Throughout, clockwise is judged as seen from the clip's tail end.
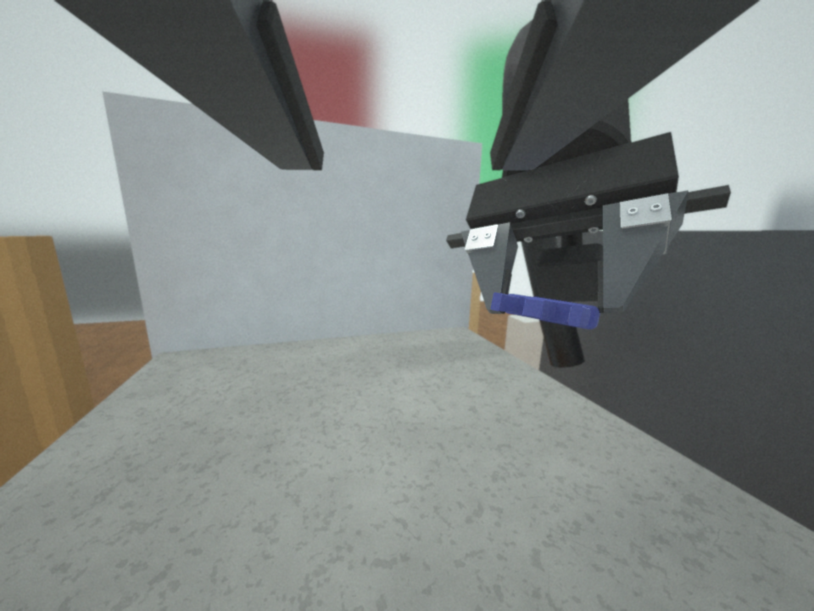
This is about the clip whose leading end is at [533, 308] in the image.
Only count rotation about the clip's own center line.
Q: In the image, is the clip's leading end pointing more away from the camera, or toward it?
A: toward
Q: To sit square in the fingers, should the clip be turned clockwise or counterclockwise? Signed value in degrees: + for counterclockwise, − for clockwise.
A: -11.6
